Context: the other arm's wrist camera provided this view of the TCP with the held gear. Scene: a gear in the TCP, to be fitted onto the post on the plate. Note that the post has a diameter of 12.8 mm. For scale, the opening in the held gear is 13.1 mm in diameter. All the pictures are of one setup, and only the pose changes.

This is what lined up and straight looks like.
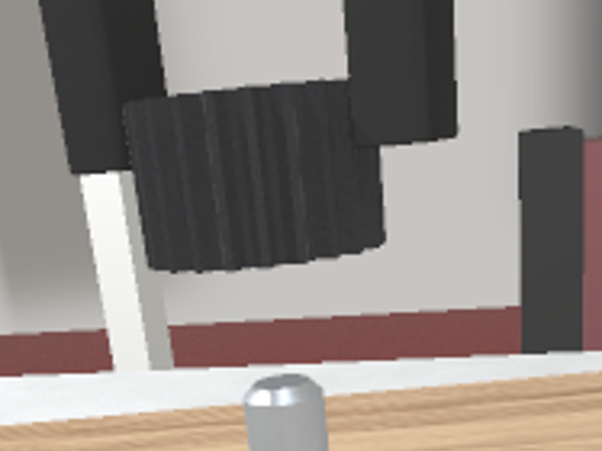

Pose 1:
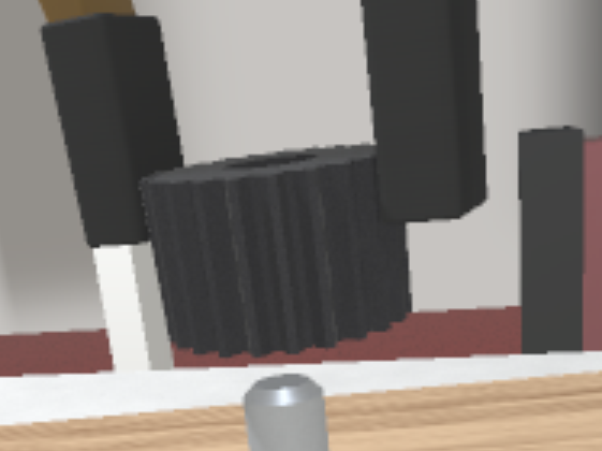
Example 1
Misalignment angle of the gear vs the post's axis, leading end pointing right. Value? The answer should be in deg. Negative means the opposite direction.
1
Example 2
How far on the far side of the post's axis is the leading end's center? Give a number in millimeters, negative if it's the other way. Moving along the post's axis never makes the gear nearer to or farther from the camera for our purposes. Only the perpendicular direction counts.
-6.4
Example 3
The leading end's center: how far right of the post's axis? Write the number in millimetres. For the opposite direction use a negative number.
2.3
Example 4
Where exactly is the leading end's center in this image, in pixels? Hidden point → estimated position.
(290, 319)

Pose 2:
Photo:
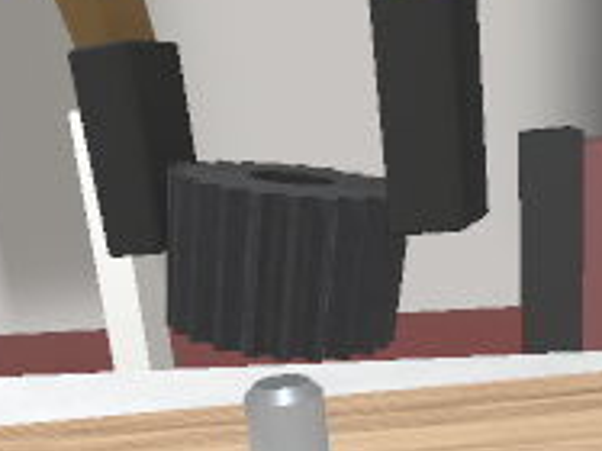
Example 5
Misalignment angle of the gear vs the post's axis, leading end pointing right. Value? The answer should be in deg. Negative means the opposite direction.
-10
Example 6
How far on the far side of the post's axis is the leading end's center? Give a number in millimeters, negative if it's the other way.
1.9
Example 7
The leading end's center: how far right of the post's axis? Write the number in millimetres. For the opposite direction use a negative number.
0.8
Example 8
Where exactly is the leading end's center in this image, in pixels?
(280, 325)

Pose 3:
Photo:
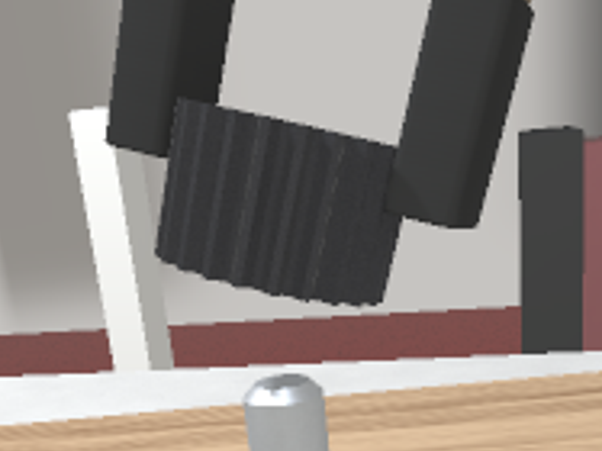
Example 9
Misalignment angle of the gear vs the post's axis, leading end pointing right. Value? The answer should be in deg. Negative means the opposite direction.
-18
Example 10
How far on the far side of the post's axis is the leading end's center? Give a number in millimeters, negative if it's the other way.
2.8
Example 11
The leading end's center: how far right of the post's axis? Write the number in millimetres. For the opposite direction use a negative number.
0.1
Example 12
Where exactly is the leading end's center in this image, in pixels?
(270, 275)

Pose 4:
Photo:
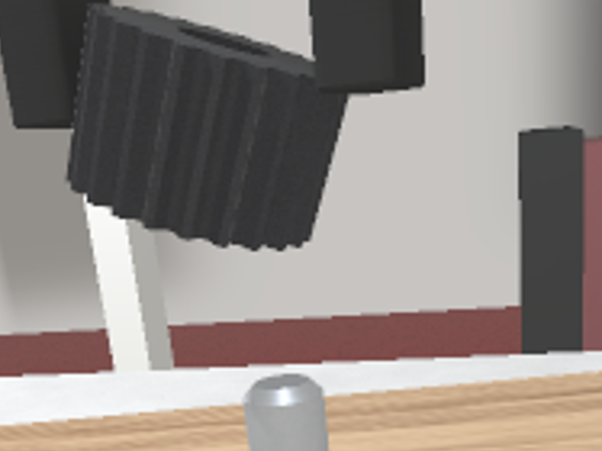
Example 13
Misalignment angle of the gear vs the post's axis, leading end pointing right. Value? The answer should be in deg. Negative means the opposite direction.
-20
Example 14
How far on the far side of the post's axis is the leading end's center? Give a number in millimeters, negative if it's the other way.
-0.7
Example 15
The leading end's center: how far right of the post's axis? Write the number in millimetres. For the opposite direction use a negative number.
-10.0
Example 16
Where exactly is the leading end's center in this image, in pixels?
(192, 204)

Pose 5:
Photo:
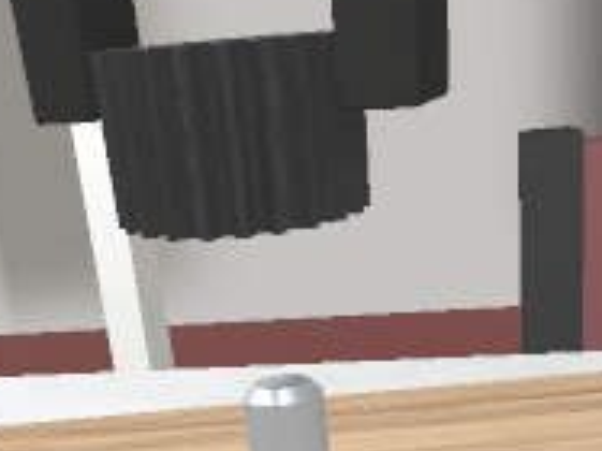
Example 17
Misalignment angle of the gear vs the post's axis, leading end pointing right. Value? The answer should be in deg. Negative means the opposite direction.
-1
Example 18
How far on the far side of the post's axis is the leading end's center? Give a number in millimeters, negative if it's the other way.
-4.3
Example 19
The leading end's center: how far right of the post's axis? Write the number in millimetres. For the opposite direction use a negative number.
-2.5
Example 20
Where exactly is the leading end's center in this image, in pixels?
(245, 211)

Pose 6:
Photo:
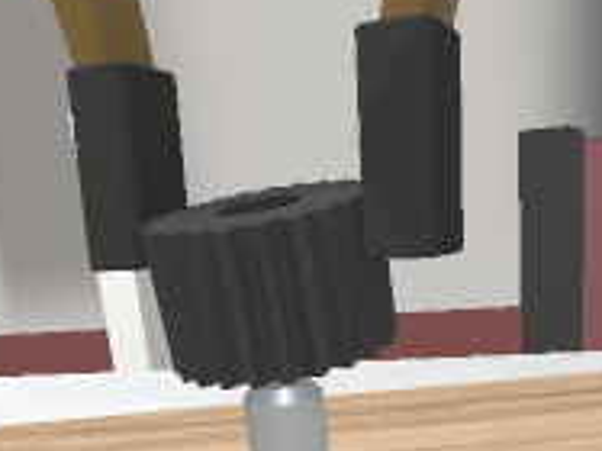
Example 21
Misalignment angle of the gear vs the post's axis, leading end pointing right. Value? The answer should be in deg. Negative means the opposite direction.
4
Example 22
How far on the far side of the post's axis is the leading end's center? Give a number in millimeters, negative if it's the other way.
2.1
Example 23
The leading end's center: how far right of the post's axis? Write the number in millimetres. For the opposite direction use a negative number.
1.2
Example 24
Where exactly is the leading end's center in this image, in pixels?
(285, 347)

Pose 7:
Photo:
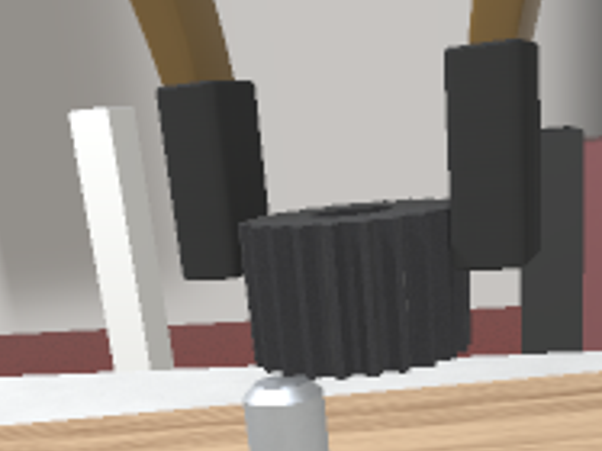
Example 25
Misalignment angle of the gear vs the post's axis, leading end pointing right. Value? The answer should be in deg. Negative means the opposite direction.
0
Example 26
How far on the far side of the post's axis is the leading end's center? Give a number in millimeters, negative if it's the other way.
8.1
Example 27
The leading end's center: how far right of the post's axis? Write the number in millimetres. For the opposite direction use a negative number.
13.4
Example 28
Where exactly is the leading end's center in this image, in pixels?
(362, 350)
